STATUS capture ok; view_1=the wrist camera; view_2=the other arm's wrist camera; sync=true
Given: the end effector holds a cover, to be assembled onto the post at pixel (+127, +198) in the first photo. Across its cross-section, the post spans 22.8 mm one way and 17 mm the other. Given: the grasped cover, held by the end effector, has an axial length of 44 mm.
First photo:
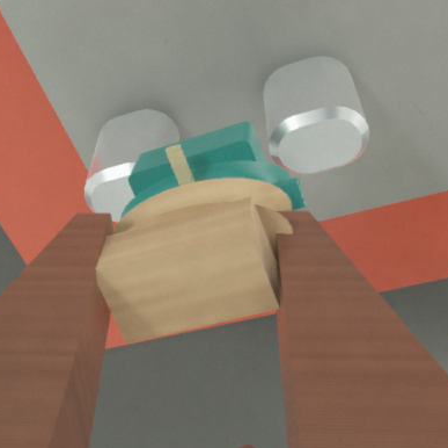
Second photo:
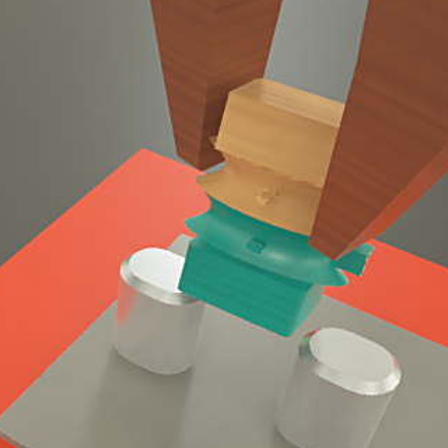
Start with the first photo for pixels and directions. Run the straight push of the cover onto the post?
No. Swing the cover's rear end 6° to the right and 11° further from the camera, pivoting on its leading end. Move the cover 18.7 mm to the left and 10.3 mm further from the camera. Then push it straight on.
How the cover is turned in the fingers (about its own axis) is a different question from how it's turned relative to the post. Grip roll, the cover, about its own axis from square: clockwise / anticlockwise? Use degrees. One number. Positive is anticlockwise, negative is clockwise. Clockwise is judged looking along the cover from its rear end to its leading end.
18
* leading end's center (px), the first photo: (208, 179)
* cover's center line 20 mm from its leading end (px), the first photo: (199, 220)
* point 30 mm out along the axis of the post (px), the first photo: (110, 289)
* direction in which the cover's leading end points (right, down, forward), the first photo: [0.16, -0.36, 0.92]
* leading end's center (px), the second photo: (248, 295)
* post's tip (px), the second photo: (166, 269)
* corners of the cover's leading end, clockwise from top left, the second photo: (174, 289), (214, 256), (321, 301), (288, 340)
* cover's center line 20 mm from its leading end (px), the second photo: (274, 217)
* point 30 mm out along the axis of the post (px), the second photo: (181, 162)
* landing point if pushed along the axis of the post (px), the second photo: (246, 303)
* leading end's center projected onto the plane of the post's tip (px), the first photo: (208, 173)
